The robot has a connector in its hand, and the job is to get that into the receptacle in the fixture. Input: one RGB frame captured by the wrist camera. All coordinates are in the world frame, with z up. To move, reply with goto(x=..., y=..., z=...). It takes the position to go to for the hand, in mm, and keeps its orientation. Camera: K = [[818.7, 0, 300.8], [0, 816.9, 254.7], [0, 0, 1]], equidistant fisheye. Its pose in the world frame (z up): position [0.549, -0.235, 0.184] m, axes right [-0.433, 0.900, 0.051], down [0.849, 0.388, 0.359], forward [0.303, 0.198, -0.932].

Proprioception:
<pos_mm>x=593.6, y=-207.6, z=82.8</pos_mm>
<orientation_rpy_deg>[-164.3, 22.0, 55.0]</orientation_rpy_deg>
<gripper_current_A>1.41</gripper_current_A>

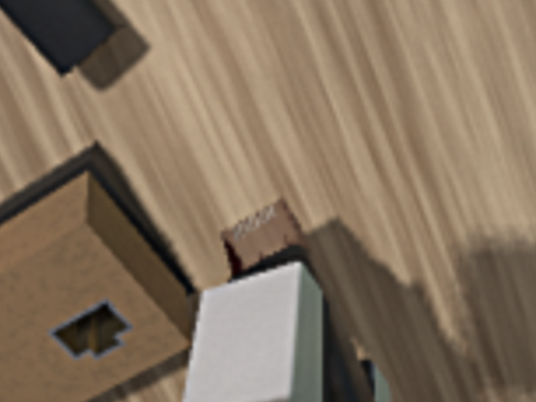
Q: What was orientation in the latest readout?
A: [-164.3, 22.0, 55.0]

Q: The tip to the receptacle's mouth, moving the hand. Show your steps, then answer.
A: Now at x=593.6, y=-207.6, z=82.8
Move by x=32.0, y=-19.5, z=-4.0
x: 593.6 + 32.0 = 625.6
y: -207.6 - 19.5 = -227.1
z: 82.8 - 4.0 = 78.8
So: goto(x=625.6, y=-227.1, z=78.8)
